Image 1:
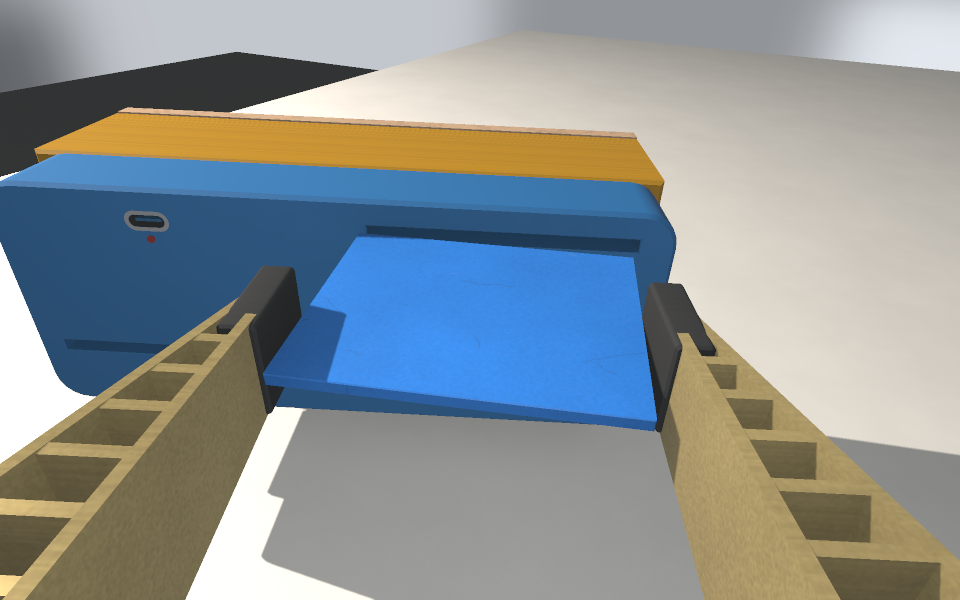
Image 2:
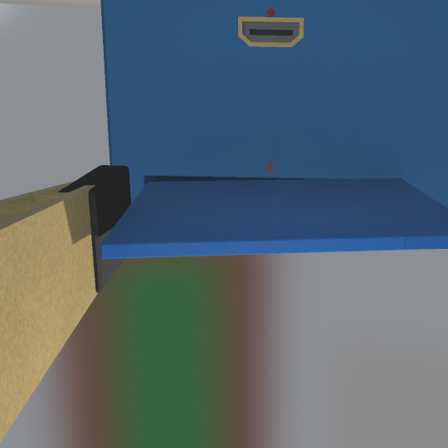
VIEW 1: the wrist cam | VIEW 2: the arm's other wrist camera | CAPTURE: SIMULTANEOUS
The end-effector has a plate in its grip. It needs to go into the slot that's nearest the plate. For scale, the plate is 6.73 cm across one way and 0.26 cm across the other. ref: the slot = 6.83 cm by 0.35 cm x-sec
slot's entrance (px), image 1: (502,239)
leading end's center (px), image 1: (492,249)
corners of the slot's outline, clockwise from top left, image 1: (366,226), (640,240), (638,253), (367,239)
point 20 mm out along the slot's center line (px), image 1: (502,278)
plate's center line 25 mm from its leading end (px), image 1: (477,305)
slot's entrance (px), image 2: (269,184)
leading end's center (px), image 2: (277,184)
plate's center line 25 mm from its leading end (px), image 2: (286,206)
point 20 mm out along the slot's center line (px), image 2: (265,204)
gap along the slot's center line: 0.0037 m
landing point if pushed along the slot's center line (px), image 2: (278,181)
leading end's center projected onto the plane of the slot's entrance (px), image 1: (493,242)

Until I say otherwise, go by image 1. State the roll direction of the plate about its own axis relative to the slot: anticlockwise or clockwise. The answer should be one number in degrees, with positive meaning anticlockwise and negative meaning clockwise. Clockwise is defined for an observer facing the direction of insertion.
1

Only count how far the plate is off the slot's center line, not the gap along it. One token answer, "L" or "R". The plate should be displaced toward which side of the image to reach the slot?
R

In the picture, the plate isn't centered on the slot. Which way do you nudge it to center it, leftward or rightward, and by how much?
Rightward, 2.4 mm

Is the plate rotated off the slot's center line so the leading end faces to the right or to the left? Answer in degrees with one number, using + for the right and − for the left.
6

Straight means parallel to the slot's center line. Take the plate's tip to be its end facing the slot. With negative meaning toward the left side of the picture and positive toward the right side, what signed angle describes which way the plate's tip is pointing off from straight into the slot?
+6°

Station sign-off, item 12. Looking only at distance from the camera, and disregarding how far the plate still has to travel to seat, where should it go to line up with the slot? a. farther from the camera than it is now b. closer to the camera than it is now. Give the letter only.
b

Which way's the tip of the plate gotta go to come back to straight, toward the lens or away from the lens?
Away

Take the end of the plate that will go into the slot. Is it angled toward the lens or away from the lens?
Toward the lens

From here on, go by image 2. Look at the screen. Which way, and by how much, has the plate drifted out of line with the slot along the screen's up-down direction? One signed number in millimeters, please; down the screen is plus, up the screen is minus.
-0.9 mm

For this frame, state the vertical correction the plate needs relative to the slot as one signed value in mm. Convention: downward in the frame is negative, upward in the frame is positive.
-0.9 mm
